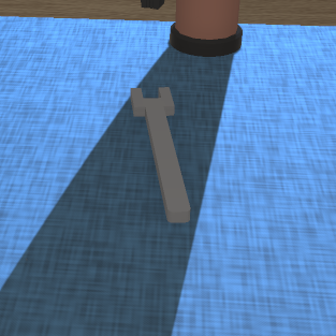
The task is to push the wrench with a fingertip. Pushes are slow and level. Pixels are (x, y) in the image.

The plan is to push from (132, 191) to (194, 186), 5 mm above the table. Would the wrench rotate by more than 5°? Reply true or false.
true
